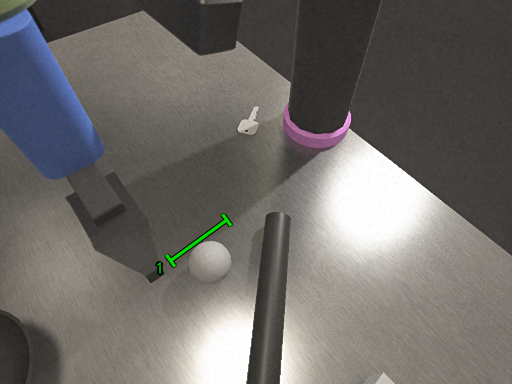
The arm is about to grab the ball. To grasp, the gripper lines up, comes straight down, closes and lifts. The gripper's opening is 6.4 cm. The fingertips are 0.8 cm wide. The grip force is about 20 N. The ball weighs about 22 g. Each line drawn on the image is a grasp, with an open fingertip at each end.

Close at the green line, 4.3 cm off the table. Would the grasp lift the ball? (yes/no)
no
